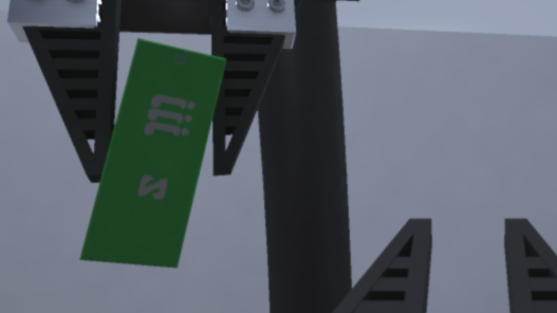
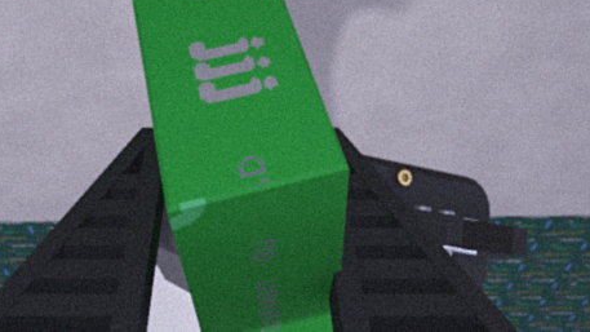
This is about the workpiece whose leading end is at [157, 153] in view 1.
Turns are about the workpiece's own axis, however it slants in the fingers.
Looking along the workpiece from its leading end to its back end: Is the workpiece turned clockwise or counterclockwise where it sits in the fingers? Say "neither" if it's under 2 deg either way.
Clockwise
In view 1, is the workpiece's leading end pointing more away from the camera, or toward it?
Toward
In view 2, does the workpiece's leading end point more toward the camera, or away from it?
Away
